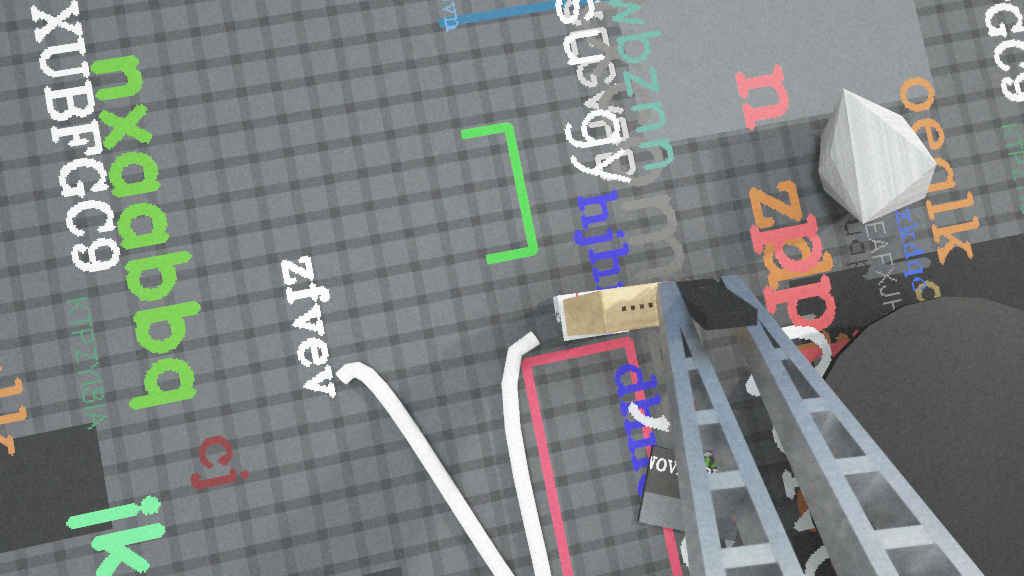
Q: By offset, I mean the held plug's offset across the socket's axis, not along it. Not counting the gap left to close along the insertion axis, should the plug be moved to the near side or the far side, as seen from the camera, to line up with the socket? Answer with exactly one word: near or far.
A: near

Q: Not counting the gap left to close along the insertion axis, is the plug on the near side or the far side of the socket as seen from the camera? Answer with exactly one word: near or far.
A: far

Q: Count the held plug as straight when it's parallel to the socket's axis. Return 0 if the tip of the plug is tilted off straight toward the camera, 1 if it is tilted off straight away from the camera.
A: 1

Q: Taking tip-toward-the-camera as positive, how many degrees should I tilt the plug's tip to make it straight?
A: 11.6 degrees

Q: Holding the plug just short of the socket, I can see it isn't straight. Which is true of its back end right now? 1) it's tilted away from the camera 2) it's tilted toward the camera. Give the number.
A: 2

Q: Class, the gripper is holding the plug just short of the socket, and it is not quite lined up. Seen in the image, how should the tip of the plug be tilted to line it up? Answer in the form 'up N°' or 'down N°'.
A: down 18.2°

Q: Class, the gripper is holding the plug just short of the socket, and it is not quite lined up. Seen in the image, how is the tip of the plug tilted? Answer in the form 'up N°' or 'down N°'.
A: up 18.2°

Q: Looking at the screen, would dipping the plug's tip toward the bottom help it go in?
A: Yes

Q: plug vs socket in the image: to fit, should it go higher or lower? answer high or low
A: low

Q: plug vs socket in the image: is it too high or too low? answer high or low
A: high
